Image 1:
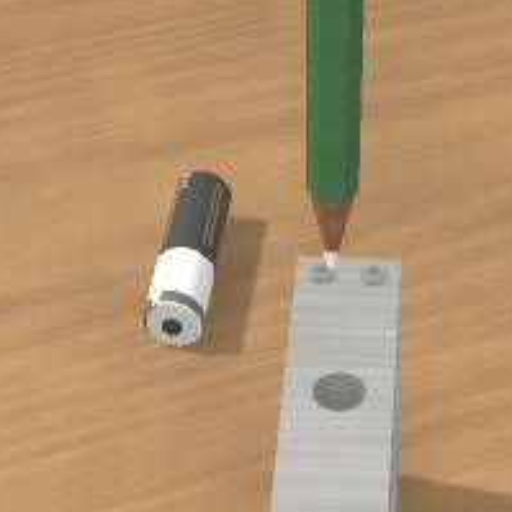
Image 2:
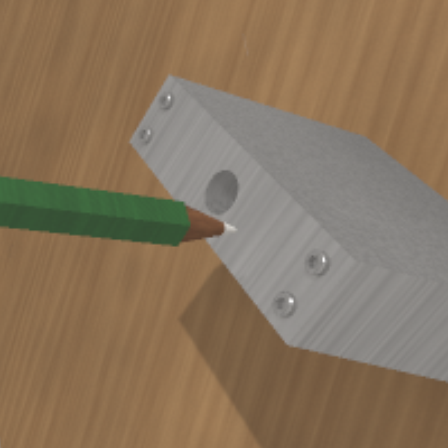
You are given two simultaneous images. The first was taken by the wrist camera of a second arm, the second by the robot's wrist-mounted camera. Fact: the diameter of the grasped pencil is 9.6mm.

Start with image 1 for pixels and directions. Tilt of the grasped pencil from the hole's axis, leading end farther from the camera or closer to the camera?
Closer
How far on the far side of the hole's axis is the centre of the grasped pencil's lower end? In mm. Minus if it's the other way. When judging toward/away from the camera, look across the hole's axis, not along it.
21.5
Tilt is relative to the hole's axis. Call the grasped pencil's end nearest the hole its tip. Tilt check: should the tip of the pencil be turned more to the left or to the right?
right
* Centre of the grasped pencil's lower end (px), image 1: [331, 267]
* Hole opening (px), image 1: [339, 391]
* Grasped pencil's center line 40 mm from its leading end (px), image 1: [334, 62]
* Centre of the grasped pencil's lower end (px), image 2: [234, 230]
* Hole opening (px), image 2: [221, 192]
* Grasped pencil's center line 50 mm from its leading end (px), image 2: [16, 203]
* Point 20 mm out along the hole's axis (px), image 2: [144, 170]
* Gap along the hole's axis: 11.2 mm
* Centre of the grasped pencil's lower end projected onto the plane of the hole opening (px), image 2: [280, 242]
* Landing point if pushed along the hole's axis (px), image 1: [332, 311]
